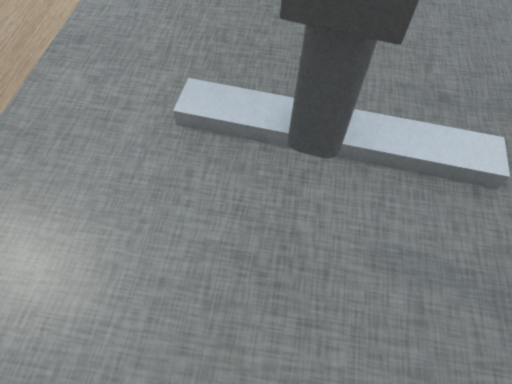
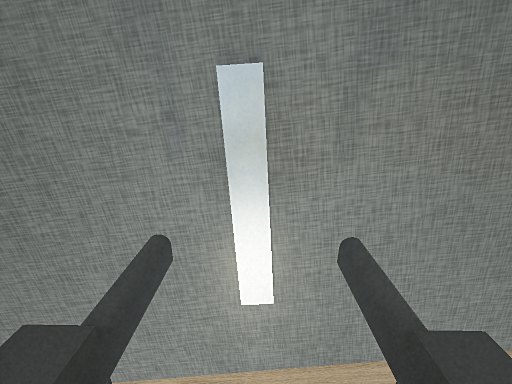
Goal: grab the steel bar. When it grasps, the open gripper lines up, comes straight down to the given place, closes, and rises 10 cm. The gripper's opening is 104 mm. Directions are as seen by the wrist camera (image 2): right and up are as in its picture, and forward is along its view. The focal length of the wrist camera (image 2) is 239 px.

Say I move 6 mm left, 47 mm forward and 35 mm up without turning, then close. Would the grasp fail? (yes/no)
no

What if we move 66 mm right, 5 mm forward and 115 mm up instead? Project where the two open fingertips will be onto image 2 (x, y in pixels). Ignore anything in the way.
(277, 71) and (436, 74)

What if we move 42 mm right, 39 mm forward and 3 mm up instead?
(242, 234) and (373, 235)

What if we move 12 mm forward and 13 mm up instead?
(179, 226) and (331, 228)

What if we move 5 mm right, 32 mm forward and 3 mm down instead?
(194, 243) and (329, 245)

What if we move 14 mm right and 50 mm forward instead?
(210, 235) and (333, 237)

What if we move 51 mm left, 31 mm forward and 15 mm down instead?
(120, 259) and (256, 261)

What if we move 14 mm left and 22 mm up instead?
(150, 215) and (314, 217)

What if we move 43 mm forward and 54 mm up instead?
(191, 170) and (319, 172)
